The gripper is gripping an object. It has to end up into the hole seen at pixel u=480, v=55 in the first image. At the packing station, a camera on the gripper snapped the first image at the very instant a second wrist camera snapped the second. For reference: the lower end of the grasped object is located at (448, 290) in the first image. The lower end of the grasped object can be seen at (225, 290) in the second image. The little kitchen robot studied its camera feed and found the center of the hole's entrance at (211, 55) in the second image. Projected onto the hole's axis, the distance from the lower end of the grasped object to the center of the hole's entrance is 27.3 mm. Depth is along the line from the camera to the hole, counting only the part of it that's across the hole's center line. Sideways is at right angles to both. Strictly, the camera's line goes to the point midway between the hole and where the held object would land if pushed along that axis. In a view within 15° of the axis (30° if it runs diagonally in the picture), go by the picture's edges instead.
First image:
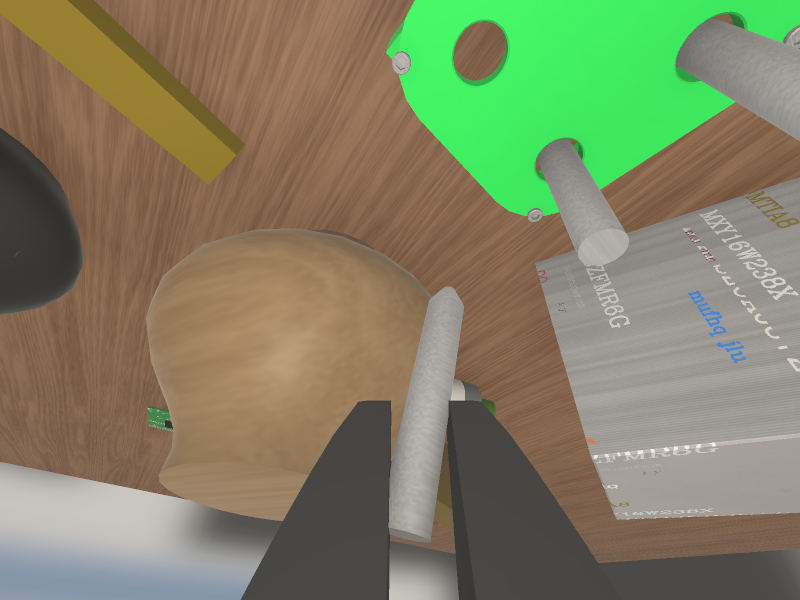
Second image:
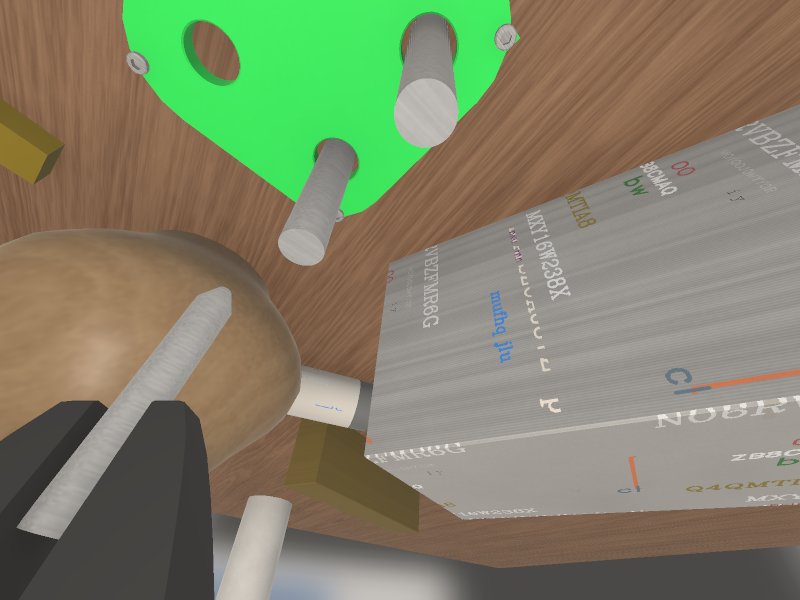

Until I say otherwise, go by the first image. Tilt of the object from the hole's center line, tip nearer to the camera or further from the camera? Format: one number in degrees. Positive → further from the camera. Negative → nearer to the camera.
-1
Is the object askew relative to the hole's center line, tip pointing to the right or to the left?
Right
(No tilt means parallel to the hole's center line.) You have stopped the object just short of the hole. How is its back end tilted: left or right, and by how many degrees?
Left, 9°
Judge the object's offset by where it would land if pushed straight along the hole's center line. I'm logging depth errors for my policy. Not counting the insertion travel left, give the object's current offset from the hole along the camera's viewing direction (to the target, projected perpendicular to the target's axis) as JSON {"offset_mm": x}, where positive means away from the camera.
{"offset_mm": 43.1}
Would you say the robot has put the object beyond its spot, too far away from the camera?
Yes
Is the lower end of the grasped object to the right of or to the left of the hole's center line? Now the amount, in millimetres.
13.0 mm left
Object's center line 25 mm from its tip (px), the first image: (433, 373)
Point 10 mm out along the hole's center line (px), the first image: (484, 68)
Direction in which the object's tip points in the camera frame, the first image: [0.22, -0.76, 0.62]
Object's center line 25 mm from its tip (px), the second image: (164, 373)
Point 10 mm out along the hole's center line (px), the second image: (190, 68)
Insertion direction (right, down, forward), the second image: [0.07, -0.74, 0.67]
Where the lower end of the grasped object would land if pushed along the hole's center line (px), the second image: (259, 229)
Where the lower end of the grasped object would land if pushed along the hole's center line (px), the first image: (446, 229)
